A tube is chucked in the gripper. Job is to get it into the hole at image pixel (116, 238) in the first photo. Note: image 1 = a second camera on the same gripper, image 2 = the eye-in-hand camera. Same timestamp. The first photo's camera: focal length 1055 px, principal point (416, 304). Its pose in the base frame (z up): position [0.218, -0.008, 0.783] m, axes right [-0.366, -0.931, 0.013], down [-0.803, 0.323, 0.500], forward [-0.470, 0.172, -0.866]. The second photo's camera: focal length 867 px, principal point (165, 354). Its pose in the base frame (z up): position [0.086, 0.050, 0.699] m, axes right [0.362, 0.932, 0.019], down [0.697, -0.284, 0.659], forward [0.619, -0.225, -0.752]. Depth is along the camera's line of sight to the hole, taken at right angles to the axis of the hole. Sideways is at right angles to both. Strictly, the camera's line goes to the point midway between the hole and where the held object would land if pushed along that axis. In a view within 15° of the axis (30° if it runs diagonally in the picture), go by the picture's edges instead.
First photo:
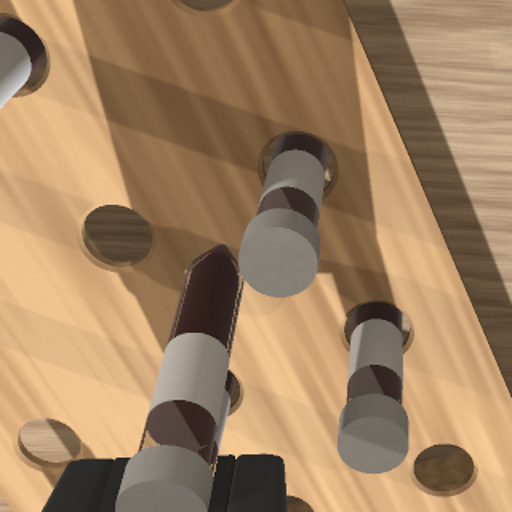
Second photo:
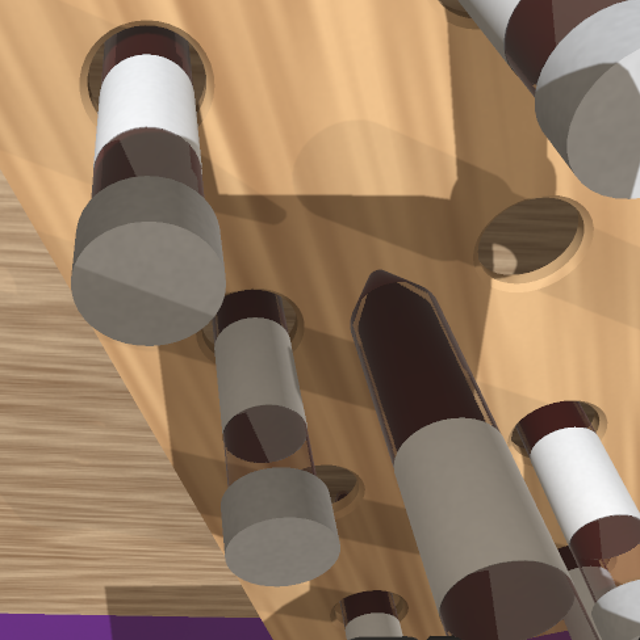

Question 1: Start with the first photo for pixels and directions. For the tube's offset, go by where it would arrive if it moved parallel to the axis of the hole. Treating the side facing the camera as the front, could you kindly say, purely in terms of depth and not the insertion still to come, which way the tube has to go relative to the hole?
Toward the back
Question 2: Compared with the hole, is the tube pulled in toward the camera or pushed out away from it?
Pulled in
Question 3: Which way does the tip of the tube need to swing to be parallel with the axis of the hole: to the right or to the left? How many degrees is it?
right, 3 deg
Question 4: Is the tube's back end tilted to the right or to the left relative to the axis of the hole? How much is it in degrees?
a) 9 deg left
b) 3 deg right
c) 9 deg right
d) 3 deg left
b
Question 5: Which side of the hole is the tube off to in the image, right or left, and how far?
Right, 17.7 mm
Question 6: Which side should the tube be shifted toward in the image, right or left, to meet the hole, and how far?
Left, 17.7 mm
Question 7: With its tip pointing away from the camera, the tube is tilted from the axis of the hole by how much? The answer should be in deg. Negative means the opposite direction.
-4
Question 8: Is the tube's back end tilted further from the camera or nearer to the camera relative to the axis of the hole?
further
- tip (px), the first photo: (221, 249)
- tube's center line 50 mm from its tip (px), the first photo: (177, 444)
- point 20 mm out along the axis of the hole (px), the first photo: (87, 292)
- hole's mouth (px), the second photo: (532, 246)
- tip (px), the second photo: (378, 278)
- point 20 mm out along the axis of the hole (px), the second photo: (597, 354)
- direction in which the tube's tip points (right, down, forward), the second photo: [0.00, -0.59, 0.81]
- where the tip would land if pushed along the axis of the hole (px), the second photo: (368, 250)
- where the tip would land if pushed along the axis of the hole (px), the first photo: (226, 235)
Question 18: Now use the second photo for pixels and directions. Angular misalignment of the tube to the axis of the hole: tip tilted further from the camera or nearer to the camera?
further
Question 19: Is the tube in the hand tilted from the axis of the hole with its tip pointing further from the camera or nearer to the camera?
further
